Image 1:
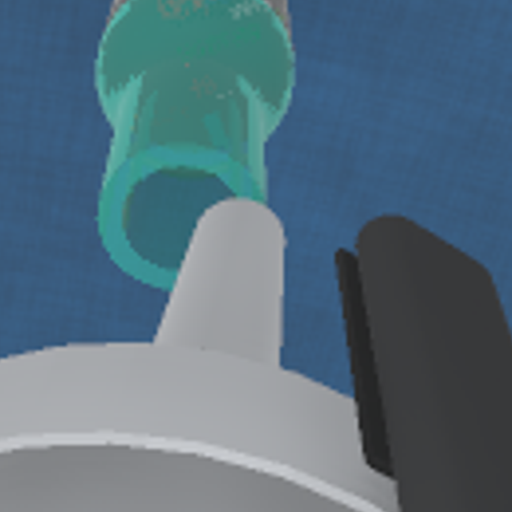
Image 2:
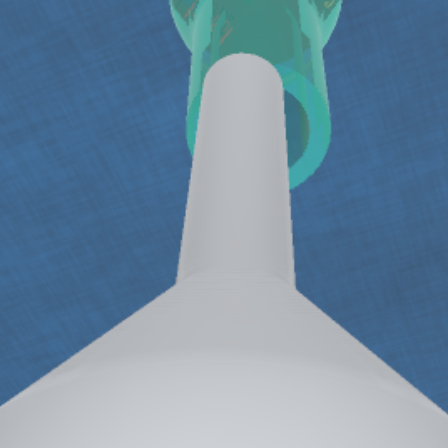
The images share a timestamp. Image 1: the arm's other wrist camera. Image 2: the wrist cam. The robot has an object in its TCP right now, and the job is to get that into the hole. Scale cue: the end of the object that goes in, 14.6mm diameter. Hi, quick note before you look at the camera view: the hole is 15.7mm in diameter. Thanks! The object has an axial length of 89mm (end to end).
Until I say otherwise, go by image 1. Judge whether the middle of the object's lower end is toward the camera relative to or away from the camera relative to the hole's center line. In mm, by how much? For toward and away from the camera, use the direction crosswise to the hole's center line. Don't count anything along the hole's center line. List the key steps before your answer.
Image 1: tip at (239, 239), hole at (182, 219)
Image 2: tip at (242, 90), hole at (258, 132)
Let g be the gap along the axis, d the offset away from image 1's camera, and s the offset to the right in image 1
s ≈ 7.6 mm
In image 1 it looks 1.9 mm out along the axis: 0.47 g + 0.88 d - 0.05 s = 1.9
In image 2 it looks -5.9 mm out along the axis: 0.48 g - 0.43 d - 0.77 s = -5.9
Solving: g = 1.5 mm, d = 1.8 mm
Answer: Away, 1.8 mm
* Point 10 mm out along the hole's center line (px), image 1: (178, 257)
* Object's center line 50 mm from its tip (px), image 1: (197, 455)
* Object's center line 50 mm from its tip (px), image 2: (233, 341)
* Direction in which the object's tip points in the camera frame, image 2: [0.02, -0.80, 0.60]
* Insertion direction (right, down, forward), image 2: [-0.01, -0.73, 0.69]
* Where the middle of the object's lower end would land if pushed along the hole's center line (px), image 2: (242, 85)
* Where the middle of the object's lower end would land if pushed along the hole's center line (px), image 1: (239, 234)
